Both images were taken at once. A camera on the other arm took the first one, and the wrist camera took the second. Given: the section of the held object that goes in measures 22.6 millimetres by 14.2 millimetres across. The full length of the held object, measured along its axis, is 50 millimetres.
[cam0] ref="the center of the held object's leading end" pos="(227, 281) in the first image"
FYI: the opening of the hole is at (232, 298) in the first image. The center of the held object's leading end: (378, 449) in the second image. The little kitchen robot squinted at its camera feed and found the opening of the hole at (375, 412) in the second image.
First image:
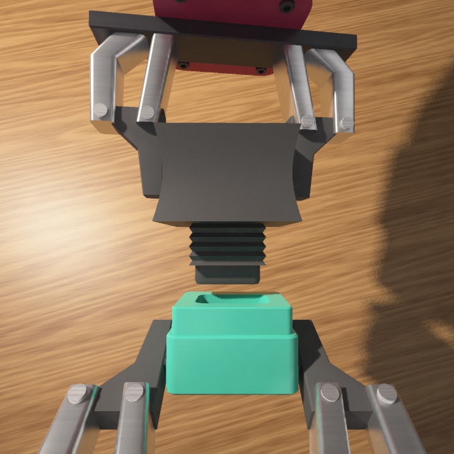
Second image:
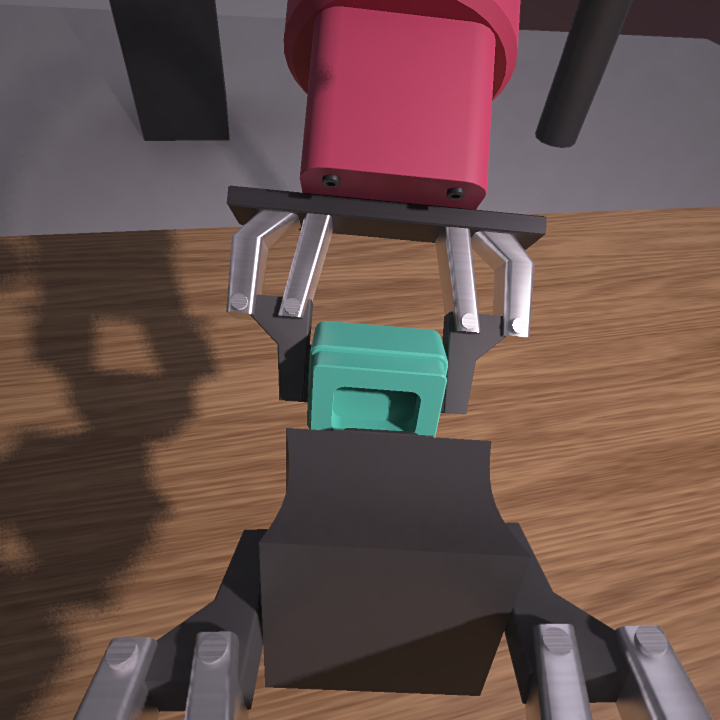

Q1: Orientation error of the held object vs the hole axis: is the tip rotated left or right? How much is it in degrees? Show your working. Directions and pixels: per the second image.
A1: Tip at (378, 449)
30 mm back along its center line: (381, 539)
If it were straight, that would be at (381, 539)
The difference has a component of 0.0 px right
At about 4.57 px/mm, that's 0.0 / 4.57 = 0.0 mm
Its tail end leans asin(0.0 / 30) = 0° that way
=> 0 deg
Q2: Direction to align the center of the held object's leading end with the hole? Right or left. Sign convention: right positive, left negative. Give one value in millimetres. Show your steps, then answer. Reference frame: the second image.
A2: Tip at (378, 449), hole at (375, 412)
Gap along the axis ≈ 4.3 mm
Pushed straight in, it lands at (378, 439)
Its miss has a component of 1.9 px right
Scale that way ≈ 3.63 px/mm
Offset = 1.9 / 3.63 = 0.5 mm
=> -0.5
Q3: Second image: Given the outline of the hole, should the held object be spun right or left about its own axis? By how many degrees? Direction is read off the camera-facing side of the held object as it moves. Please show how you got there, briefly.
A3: Across its tip, its midline runs from (339, 446) to (417, 451)
Matched to the hole, that would run from (339, 446) to (417, 452)
So it's rolled about 1° left
=> 1 deg right
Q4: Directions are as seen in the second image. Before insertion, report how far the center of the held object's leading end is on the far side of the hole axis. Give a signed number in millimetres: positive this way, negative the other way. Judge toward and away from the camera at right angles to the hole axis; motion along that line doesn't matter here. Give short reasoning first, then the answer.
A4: The second image: tip at (378, 449), hole at (375, 412)
The first image: tip at (227, 281), hole at (232, 298)
Let g be the gap along the axis, d the offset away from the second image's camera, and s the offset to the right in the second image
s ≈ 0.5 mm
In the second image it looks 10.0 mm out along the axis: 0.59 g + 0.81 d = 10.0
In the first image it looks 5.9 mm out along the axis: 0.98 g + 0.19 d - 0.02 s = 5.9
Solving: g = 4.2 mm, d = 9.3 mm
=> +9.3
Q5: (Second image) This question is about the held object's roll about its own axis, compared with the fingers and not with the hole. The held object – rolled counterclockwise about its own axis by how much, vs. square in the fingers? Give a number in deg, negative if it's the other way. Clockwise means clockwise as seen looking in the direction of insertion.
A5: -7
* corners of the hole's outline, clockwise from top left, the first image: (199, 294), (265, 294), (270, 303), (194, 303)
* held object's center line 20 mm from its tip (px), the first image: (227, 226)
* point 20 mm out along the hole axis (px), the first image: (232, 237)
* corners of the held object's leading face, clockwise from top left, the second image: (340, 427), (420, 432), (414, 470), (337, 465)
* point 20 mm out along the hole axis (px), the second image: (376, 462)
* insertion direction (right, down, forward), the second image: [0.00, -0.49, 0.87]
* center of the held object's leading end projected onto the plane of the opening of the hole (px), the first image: (227, 293)
